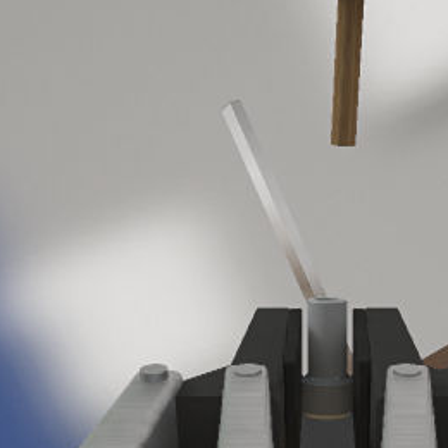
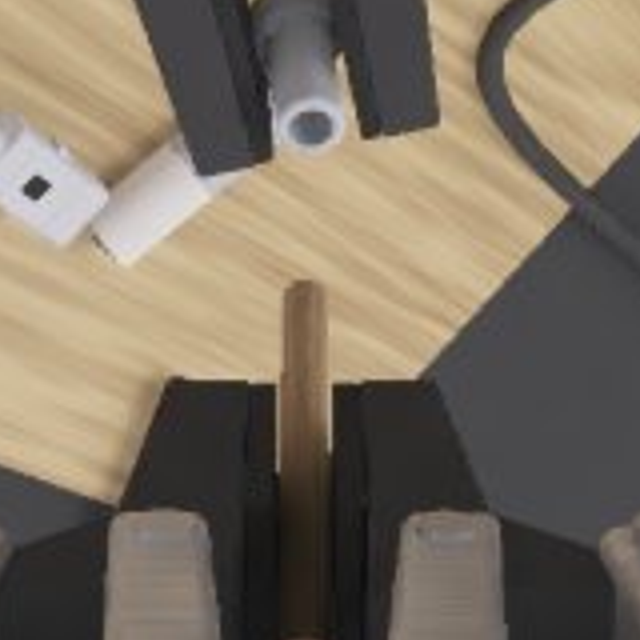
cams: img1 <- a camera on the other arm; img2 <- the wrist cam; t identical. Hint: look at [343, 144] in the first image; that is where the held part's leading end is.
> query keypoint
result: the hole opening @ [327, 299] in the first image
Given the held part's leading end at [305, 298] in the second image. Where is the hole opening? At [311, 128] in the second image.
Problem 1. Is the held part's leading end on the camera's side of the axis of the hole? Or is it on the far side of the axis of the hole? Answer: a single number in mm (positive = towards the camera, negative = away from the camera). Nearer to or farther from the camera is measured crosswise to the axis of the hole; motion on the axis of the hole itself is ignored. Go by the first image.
+2.3
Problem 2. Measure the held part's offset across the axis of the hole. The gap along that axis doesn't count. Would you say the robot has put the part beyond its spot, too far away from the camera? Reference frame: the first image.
No
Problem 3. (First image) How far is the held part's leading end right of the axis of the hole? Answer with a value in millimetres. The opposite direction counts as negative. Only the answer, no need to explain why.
+3.1
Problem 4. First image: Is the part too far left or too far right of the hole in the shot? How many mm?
Right, 3.1 mm
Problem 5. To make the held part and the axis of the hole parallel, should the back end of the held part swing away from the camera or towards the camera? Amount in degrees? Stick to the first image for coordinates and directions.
Away, 12°
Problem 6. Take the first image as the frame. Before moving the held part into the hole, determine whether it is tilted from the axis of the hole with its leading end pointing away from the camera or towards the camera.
Away
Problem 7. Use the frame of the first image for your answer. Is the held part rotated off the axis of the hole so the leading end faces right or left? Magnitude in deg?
Left, 3°
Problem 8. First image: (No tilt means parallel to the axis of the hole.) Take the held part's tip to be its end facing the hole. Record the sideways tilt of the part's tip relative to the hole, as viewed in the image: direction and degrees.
Left, 3°
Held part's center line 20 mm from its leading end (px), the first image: [349, 32]
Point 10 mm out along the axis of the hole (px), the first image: [327, 249]
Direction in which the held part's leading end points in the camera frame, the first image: [-0.05, 0.92, 0.40]
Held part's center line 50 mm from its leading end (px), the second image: [304, 613]
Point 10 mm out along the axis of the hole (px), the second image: [319, 184]
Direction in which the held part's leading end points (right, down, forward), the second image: [0.01, -0.61, 0.79]
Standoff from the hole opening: 30.2 mm
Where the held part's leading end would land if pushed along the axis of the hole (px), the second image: [281, 118]
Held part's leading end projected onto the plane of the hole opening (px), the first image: [342, 300]
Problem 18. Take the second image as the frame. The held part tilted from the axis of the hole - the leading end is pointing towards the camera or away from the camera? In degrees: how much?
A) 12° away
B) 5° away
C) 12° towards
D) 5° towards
A
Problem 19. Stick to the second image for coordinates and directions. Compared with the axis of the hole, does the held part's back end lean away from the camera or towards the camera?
Towards
